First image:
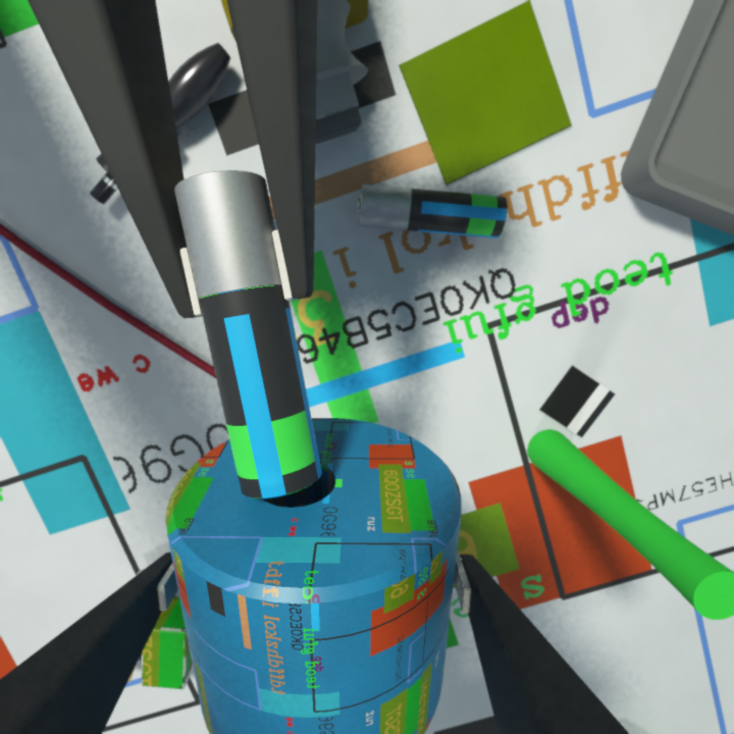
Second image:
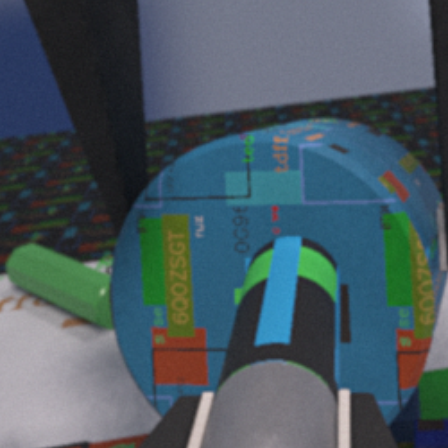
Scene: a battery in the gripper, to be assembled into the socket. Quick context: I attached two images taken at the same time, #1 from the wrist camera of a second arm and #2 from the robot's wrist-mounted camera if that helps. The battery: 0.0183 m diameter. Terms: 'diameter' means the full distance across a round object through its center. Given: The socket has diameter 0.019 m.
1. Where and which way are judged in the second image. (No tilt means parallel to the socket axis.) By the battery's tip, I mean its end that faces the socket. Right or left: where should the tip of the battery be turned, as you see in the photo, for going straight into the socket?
right

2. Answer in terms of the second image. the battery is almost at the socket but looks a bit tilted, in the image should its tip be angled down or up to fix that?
its tip should be angled down.

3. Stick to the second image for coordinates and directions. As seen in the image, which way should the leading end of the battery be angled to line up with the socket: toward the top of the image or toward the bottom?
bottom

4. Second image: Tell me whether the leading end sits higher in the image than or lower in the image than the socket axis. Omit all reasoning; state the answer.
higher

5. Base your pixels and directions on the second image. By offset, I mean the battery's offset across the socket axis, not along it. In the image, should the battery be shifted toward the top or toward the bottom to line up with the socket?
Toward the bottom
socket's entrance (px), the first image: (296, 482)
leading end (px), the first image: (282, 481)
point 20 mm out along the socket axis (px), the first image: (291, 406)
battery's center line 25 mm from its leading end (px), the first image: (260, 374)
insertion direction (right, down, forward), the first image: [-0.01, 0.93, 0.38]
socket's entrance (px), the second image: (287, 297)
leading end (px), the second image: (293, 278)
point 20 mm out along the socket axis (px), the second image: (257, 328)
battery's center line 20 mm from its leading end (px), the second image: (286, 333)
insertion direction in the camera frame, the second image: [0.18, -0.02, 0.98]
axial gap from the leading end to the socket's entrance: 3.2 mm
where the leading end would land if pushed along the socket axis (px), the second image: (297, 274)
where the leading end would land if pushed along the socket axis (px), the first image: (283, 493)

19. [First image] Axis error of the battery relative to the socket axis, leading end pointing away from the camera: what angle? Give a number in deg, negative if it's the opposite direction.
-15

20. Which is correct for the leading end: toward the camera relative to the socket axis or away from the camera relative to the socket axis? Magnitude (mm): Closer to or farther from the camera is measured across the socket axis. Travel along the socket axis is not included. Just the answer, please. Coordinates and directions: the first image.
toward, 4.1 mm
